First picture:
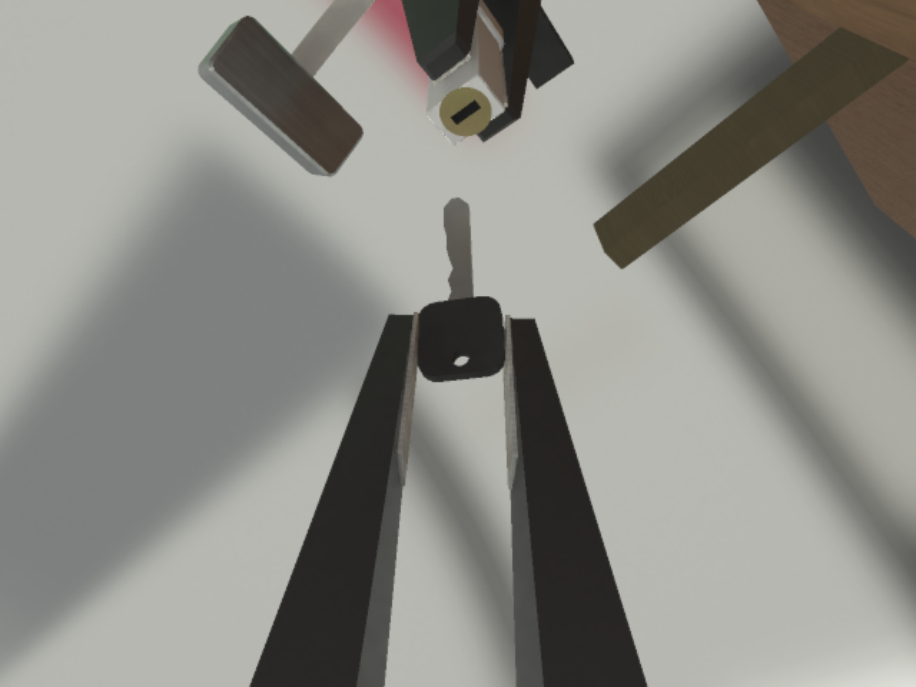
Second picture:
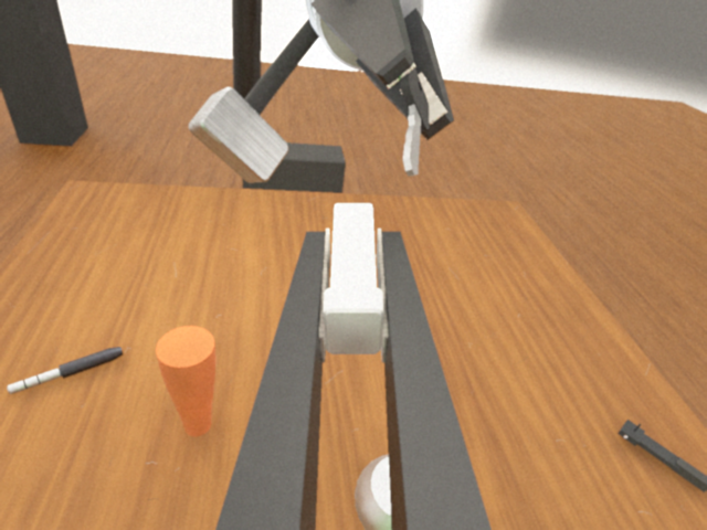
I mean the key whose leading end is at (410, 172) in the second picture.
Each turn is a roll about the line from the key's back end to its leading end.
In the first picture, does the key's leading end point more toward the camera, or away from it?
away
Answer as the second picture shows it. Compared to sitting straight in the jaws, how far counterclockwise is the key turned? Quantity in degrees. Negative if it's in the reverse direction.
-12
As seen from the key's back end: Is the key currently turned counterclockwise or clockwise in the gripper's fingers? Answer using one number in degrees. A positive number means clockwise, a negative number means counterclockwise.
-12
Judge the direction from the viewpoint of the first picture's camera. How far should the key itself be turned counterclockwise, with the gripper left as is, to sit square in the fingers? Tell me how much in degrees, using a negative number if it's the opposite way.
-12
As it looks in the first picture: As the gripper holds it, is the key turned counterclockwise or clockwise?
counterclockwise
